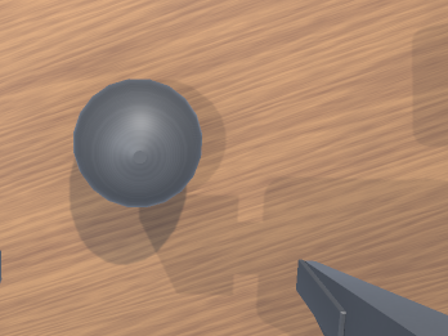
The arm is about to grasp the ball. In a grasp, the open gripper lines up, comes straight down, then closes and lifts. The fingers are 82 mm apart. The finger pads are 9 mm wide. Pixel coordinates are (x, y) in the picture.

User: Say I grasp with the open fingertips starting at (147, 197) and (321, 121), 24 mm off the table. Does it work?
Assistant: No.
